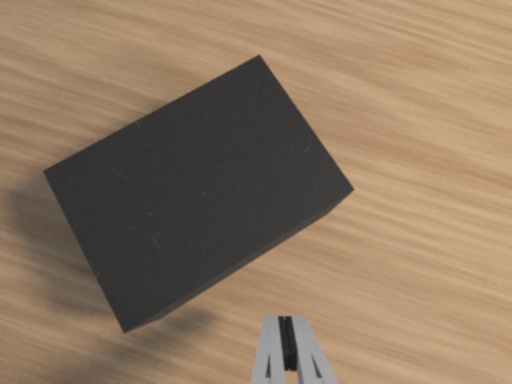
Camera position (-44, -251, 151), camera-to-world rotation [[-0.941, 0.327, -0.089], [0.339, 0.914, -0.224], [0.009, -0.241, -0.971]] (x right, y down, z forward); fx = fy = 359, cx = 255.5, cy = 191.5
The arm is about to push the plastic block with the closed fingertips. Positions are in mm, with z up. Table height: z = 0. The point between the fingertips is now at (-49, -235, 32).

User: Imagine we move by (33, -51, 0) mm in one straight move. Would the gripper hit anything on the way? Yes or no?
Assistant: Yes

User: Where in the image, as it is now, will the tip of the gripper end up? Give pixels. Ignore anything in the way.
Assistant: (137, 209)
